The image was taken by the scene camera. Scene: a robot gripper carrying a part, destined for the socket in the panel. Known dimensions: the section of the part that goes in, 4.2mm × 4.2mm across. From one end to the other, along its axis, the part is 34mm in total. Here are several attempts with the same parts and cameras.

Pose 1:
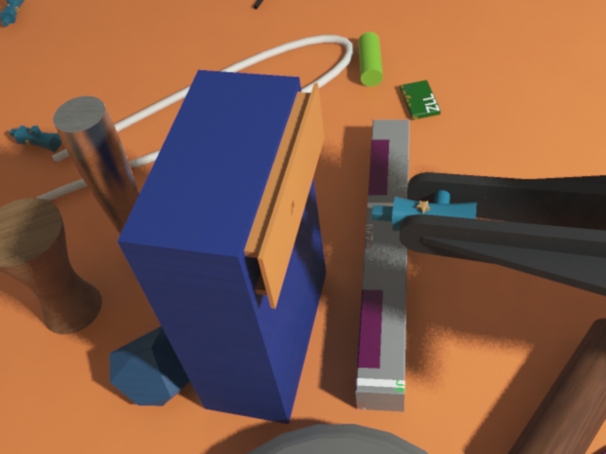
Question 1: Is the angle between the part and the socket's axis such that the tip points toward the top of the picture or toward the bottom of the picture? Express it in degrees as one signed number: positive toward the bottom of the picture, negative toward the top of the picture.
2
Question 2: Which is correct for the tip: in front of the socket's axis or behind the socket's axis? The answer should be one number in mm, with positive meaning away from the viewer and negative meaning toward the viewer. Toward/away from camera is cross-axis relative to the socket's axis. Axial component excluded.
2.3
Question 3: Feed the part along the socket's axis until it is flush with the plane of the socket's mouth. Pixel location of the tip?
(294, 203)
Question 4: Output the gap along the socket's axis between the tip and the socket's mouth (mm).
27.9 mm

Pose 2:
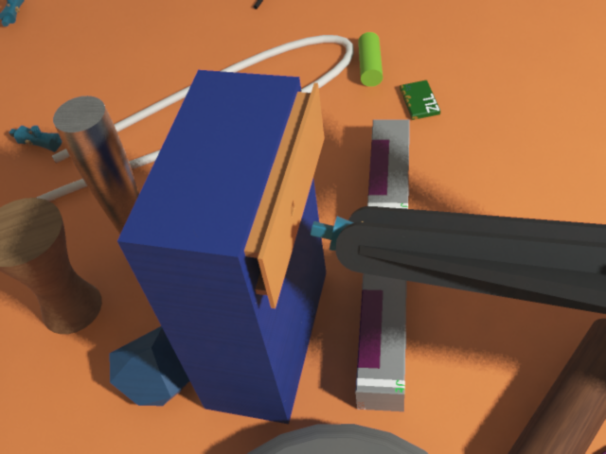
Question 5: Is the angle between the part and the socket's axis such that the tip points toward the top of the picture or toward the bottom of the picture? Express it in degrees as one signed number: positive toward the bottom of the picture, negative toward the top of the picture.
-7
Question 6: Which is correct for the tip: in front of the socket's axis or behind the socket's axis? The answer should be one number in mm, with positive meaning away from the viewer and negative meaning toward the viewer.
-4.5
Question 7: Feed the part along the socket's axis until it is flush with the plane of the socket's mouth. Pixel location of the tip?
(287, 225)
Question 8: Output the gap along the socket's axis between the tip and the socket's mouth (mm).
8.7 mm
